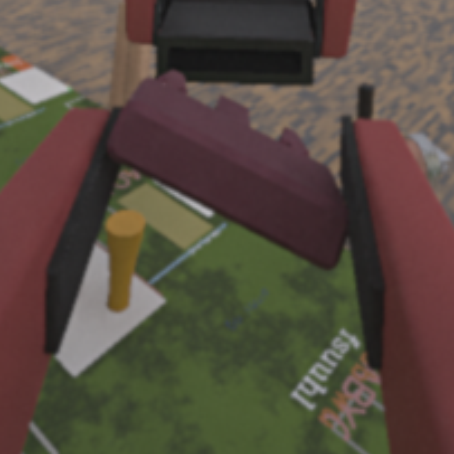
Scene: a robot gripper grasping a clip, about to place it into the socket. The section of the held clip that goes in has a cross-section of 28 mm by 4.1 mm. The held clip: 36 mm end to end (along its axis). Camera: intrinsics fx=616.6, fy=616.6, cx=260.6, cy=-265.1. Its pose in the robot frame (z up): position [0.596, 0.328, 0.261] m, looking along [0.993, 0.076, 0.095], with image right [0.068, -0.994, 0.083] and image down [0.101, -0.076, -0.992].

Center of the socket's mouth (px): (234, 60)
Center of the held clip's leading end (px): (229, 112)
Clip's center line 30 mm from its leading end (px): (228, 169)
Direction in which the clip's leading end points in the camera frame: [-0.04, 0.32, 0.94]
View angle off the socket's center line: 23 degrees
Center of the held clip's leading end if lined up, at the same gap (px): (229, 112)
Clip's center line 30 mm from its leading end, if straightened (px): (217, 234)
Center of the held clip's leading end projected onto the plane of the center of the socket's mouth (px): (234, 60)

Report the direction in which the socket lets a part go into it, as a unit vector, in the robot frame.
[1.00, 0.07, 0.02]

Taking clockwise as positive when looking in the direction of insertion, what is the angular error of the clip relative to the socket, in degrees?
23°

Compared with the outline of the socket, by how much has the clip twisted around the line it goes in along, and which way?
Clockwise, 23°.

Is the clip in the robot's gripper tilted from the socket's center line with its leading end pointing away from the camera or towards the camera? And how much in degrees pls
Away, 15 degrees

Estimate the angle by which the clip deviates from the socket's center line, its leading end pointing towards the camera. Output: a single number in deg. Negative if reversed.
-15

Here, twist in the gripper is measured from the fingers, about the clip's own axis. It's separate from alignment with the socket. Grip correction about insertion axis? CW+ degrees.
-22°

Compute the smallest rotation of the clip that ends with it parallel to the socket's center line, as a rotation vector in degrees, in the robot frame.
[1, -15, -1]

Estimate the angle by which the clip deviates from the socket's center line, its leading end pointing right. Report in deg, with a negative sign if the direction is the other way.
-1

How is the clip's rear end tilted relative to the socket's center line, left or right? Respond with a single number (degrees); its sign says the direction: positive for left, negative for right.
-1
